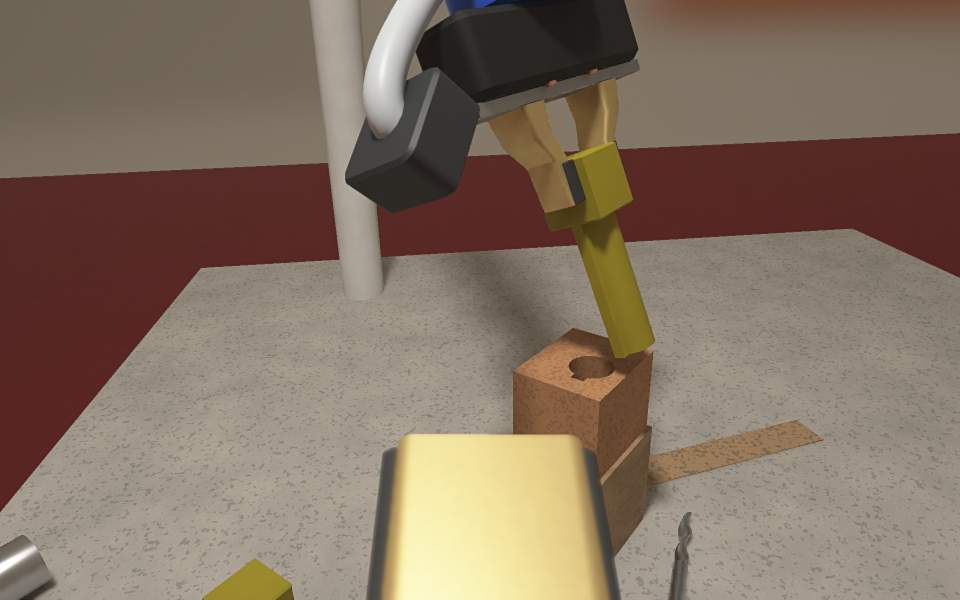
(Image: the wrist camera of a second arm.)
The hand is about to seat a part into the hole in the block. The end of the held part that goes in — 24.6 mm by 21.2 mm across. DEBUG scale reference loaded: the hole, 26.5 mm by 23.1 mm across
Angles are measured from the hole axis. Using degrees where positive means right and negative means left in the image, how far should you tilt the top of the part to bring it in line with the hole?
21°

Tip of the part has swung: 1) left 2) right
2

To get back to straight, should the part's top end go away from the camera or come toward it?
Toward
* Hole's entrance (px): (591, 366)
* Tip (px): (633, 345)
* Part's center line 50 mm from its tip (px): (603, 251)
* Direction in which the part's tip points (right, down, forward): [0.34, 0.92, 0.20]
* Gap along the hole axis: 12.5 mm
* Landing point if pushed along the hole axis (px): (632, 367)
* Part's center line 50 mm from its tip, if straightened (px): (641, 249)
